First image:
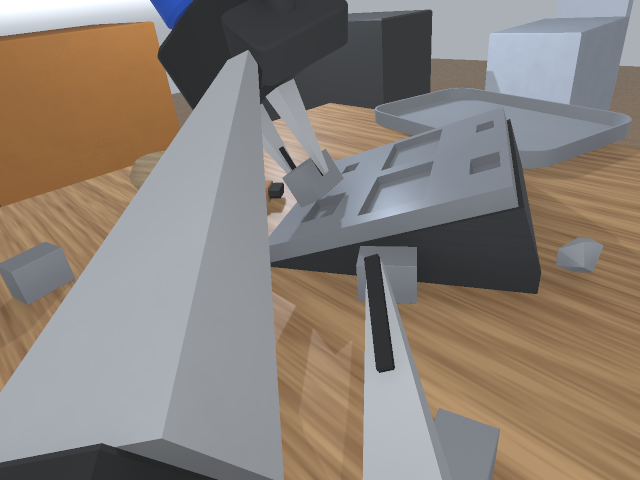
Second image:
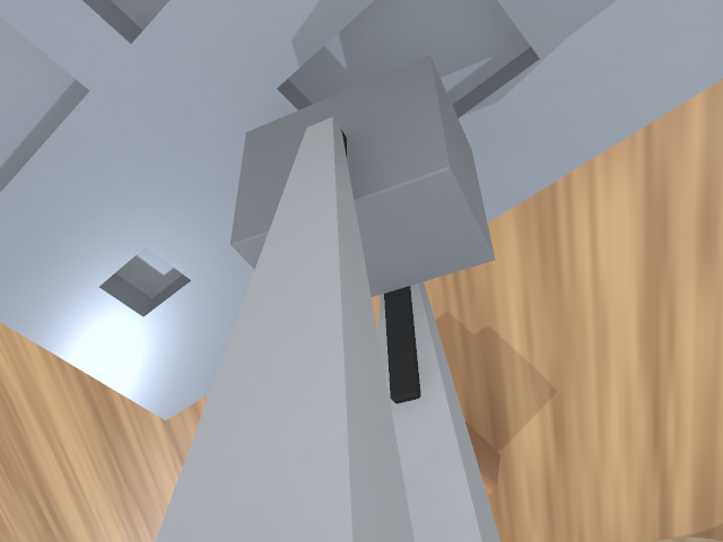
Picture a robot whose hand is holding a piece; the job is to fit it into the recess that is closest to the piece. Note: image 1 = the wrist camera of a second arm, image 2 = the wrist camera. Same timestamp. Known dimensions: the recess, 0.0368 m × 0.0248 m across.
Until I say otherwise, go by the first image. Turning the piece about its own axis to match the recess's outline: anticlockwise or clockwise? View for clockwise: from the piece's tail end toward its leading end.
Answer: Anticlockwise
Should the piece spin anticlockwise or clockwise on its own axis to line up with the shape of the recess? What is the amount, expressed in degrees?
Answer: Anticlockwise, 16.9°
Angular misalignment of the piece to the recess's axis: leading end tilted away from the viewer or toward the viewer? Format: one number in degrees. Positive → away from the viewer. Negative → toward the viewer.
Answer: -8.0
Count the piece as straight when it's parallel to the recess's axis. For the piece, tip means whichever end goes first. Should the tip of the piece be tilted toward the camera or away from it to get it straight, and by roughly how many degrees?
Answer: Away from the camera, 8.0°
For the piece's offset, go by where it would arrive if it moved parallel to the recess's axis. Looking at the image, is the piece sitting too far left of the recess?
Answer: No
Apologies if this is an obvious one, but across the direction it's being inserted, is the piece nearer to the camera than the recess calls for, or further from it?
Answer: further
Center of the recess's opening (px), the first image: x=324, y=207
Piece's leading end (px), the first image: x=322, y=192
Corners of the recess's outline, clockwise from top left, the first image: x=317, y=200, x=346, y=191, x=332, y=214, x=300, y=223
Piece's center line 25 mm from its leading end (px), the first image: x=304, y=163
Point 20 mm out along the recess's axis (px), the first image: x=313, y=181
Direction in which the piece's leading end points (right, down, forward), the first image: [0.53, 0.82, 0.22]
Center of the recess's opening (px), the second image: x=404, y=74
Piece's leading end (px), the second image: x=361, y=140
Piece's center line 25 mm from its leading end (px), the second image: x=365, y=252
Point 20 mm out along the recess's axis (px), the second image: x=403, y=131
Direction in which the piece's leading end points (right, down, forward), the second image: [-0.02, -0.77, 0.64]
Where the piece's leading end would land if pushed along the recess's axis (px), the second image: x=363, y=121
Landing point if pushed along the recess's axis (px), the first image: x=326, y=201
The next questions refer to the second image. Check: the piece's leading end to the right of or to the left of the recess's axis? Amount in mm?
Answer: Left, 7 mm
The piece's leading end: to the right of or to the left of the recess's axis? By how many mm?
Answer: Left, 7 mm
